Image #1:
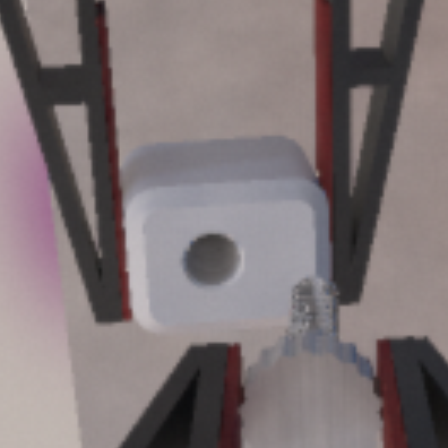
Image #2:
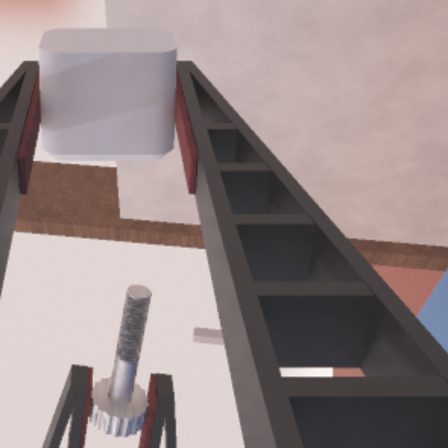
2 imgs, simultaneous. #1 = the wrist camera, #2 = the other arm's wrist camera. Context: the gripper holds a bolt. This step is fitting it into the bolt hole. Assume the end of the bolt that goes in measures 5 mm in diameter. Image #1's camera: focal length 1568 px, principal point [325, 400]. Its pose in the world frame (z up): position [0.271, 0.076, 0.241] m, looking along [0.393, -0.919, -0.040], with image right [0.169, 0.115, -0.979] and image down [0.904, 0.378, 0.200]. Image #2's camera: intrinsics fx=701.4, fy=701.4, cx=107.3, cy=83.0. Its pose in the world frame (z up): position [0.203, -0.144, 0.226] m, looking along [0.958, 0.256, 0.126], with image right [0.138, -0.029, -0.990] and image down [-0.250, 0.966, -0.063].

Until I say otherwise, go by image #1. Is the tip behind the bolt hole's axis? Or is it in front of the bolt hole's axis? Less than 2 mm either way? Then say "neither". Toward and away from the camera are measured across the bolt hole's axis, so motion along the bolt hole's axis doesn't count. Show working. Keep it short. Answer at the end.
Image #1: tip at [314, 298], bolt hole at [213, 260]
Image #2: tip at [139, 291], bolt hole at [96, 146]
Let g be the gap along the axis, d the offset away from image #1's camera, and s the offset to the right in image #1
s ≈ 9.2 mm
In image #1 it looks 5.9 mm out along the axis: 0.34 g + 0.94 d - 0.07 s = 5.9
In image #2 it looks 27.6 mm out along the axis: 0.92 g - 0.37 d + 0.1 s = 27.6
Solving: g = 27.8 mm, d = -3.1 mm
=> In front
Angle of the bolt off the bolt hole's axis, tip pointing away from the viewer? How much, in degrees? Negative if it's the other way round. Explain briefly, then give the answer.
Tip at [314, 298]
20 mm back along its center line: [312, 376]
If it were straight, that would be at [346, 379]
The difference has a component of 12.1 px toward the viewer
At about 10.31 px/mm, that's 12.1 / 10.31 = 1.2 mm
Its rear end leans asin(1.2 / 20) = 3° that way, so its tip points away from the viewer
=> +3
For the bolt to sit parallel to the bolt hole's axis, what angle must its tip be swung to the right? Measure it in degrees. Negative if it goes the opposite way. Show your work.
Tip at [314, 298]
20 mm back along its center line: [312, 376]
If it were straight, that would be at [346, 379]
The difference has a component of 31.8 px to the left
At about 11.4 px/mm, that's 31.8 / 11.4 = 2.8 mm
Its rear end leans asin(2.8 / 20) = 8° that way, so its tip points to the right
=> -8
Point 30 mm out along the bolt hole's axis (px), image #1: [238, 362]
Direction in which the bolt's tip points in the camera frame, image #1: [0.00, -0.40, 0.92]
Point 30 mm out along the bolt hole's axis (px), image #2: [97, 285]
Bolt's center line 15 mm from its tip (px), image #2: [127, 357]
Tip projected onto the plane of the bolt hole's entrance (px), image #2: [141, 157]
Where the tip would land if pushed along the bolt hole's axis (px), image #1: [281, 212]
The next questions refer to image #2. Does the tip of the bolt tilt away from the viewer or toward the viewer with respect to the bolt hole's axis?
Away
